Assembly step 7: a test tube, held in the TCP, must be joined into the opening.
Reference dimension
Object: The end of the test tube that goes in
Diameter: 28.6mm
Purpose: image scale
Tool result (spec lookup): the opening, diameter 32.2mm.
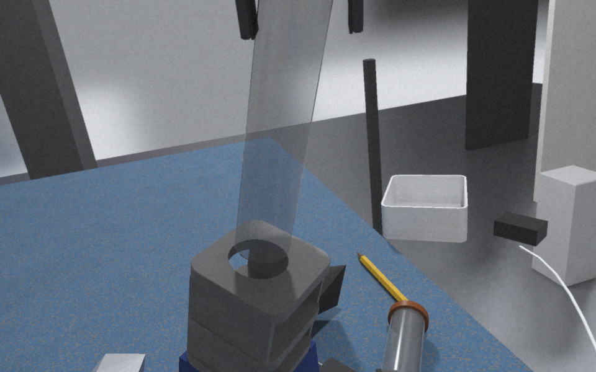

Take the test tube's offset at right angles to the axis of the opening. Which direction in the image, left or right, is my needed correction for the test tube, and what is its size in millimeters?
Left, 1.0 mm

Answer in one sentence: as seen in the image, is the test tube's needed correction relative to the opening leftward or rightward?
Its needed correction is leftward.
